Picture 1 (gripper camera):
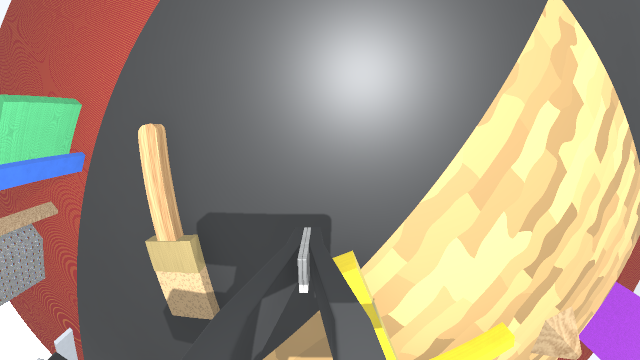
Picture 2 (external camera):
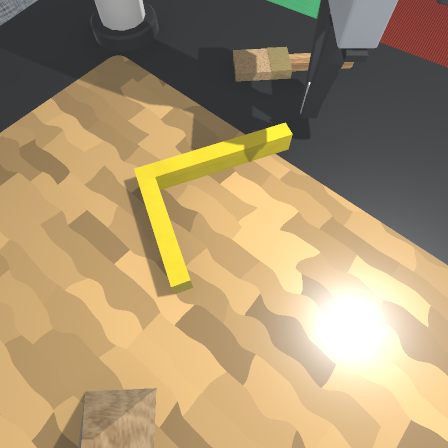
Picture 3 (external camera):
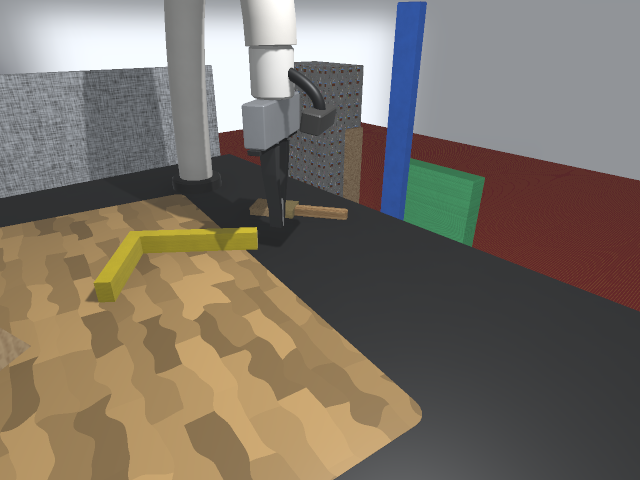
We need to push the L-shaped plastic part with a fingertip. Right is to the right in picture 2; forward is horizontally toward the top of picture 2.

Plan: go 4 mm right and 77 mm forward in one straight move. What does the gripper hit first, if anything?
Nothing
